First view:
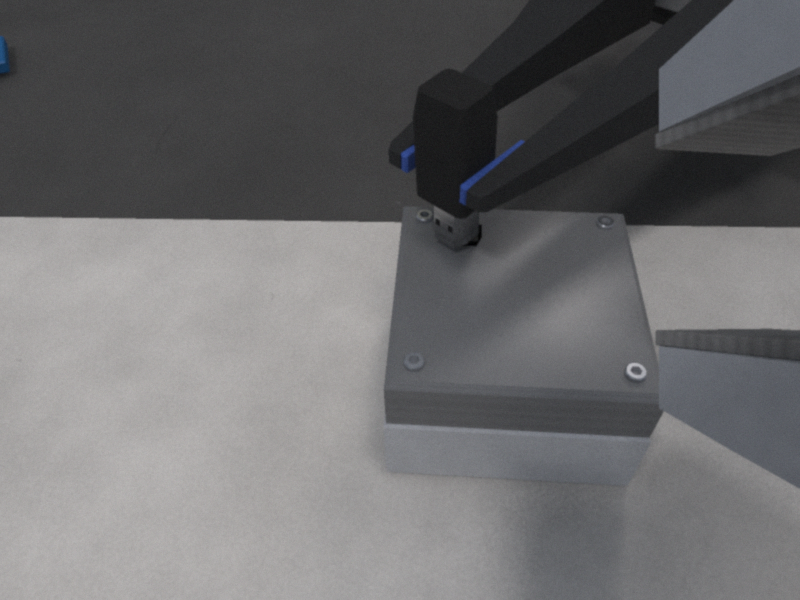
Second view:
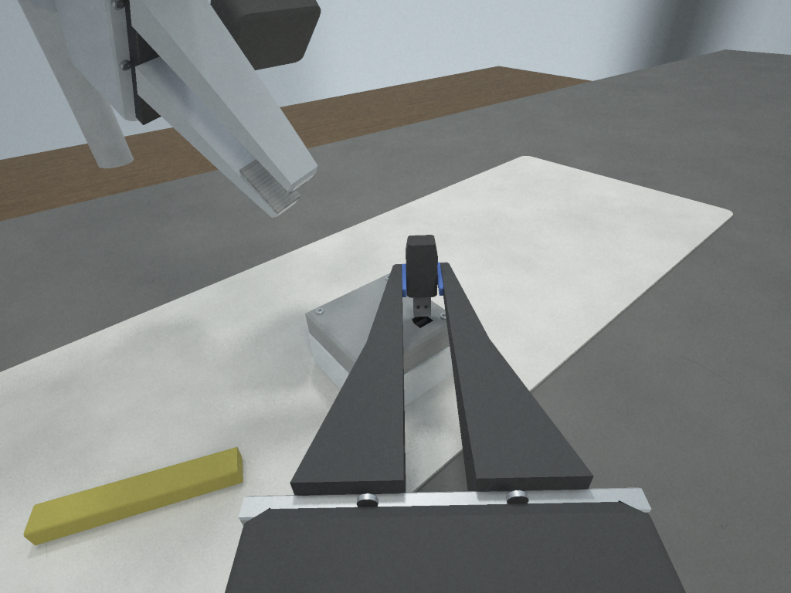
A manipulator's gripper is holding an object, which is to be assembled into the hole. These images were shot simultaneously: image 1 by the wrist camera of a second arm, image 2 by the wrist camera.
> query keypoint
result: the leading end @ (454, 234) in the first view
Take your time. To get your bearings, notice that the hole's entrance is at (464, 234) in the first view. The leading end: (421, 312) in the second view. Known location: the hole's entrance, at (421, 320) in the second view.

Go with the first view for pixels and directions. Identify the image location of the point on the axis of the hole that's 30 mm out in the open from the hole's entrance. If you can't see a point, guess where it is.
(472, 122)

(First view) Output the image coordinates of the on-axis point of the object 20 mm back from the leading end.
(454, 165)

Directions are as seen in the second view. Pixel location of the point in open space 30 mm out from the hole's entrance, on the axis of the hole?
(420, 266)

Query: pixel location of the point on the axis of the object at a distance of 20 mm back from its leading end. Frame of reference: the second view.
(421, 276)

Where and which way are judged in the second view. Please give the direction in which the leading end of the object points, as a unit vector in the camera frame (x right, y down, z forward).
[0.04, 0.83, 0.55]

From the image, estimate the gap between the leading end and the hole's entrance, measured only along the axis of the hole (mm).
2

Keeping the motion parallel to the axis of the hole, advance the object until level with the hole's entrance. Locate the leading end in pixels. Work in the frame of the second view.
(421, 315)

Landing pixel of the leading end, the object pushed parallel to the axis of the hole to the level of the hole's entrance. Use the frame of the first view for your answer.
(454, 241)

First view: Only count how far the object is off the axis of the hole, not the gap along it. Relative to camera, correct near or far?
Far

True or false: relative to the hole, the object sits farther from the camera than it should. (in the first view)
False

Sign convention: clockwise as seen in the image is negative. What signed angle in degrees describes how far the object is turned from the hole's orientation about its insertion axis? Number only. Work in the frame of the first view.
-38

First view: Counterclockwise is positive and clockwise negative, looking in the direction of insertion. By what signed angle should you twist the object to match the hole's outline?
+38°

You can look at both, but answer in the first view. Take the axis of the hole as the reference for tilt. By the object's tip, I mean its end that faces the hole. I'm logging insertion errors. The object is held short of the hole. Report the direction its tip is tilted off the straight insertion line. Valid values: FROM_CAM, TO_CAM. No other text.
FROM_CAM

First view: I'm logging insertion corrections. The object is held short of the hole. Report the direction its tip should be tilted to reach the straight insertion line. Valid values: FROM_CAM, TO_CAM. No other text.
TO_CAM

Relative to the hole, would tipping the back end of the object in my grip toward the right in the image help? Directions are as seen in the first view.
Yes

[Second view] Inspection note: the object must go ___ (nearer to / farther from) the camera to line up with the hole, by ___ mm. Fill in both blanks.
Nearer to, 3 mm

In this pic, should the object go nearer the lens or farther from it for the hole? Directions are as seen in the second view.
Nearer
